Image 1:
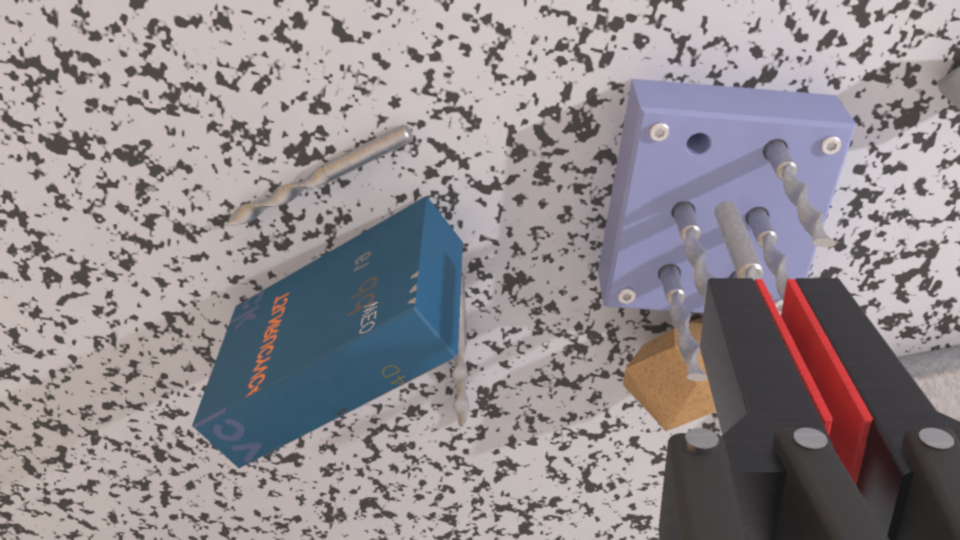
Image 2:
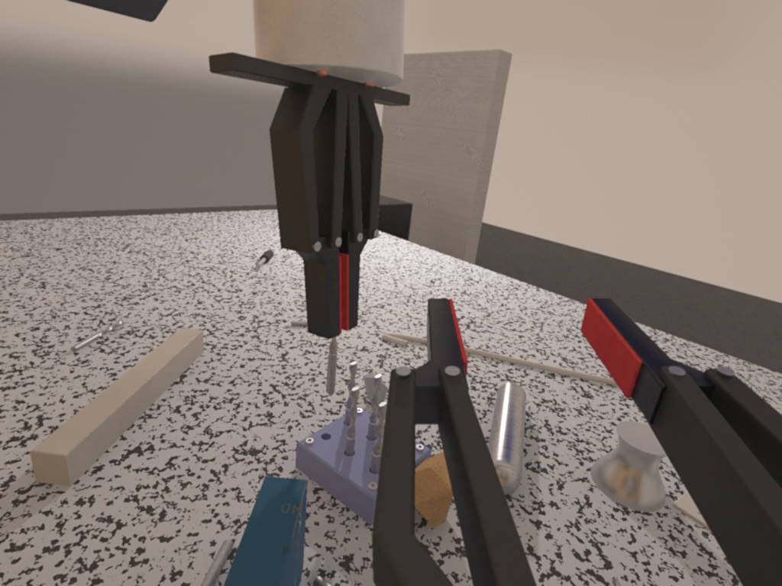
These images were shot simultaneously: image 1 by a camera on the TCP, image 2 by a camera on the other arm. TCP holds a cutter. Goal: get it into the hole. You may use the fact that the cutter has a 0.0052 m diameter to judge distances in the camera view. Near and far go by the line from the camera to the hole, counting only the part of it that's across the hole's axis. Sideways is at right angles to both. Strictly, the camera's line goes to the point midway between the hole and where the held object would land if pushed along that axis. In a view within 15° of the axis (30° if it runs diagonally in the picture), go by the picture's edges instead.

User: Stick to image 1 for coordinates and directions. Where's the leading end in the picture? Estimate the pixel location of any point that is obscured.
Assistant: (725,209)
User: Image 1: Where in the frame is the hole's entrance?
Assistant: (698,144)
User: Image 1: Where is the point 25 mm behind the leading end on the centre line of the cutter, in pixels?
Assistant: (749,272)
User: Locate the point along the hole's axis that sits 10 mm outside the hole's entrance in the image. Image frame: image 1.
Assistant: (705,162)
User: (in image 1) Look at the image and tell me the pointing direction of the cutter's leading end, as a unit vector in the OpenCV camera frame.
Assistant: [0.00, -0.55, 0.83]
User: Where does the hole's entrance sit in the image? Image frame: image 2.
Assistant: (326,436)
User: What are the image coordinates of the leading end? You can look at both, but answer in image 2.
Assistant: (330,392)
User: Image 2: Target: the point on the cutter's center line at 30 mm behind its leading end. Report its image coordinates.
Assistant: (333,346)
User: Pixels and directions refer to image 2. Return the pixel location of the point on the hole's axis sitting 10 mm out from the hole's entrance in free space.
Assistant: (327,422)
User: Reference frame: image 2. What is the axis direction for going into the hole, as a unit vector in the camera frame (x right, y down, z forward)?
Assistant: [-0.11, 0.93, 0.35]
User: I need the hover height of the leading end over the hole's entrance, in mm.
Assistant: 31.8 mm
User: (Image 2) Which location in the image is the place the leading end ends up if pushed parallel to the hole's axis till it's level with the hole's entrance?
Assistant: (327,436)
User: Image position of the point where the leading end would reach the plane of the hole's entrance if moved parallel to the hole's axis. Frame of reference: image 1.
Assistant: (700,146)
